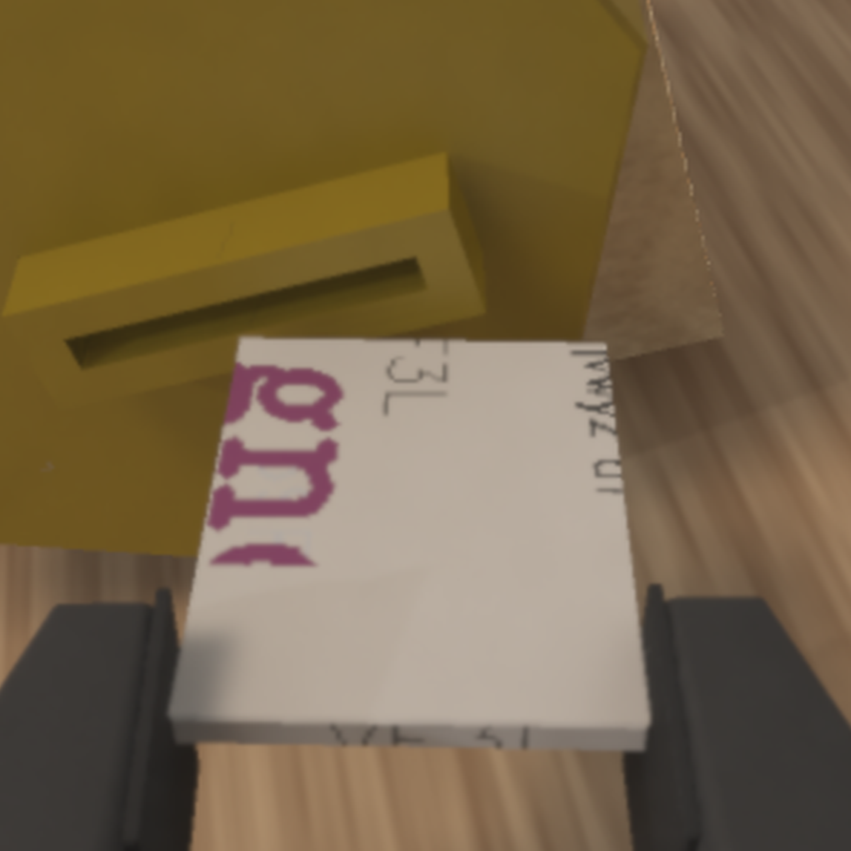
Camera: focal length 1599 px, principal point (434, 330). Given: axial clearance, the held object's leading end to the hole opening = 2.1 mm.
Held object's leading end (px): (423, 351)
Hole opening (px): (244, 315)
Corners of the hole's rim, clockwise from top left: (63, 339), (416, 256), (428, 289), (81, 370)
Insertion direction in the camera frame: [-0.01, -0.65, 0.76]
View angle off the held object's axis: 37°
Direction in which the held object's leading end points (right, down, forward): [0.02, -0.59, 0.81]
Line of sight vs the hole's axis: 41°
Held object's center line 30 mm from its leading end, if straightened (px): (424, 734)
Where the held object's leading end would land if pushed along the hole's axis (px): (422, 330)
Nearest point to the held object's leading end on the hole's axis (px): (241, 336)
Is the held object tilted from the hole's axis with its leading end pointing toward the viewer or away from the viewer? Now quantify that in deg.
Away, 4°
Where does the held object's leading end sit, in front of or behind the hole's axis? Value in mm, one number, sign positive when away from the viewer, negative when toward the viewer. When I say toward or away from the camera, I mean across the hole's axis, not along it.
0.4
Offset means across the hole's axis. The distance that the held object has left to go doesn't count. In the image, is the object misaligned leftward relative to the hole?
No
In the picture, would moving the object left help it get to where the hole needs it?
Yes
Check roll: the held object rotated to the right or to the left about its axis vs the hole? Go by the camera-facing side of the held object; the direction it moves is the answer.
Right
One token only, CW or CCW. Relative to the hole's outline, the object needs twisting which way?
CCW
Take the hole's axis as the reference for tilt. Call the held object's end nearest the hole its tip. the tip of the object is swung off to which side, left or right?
right
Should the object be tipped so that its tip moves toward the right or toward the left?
Its tip should move toward the left.
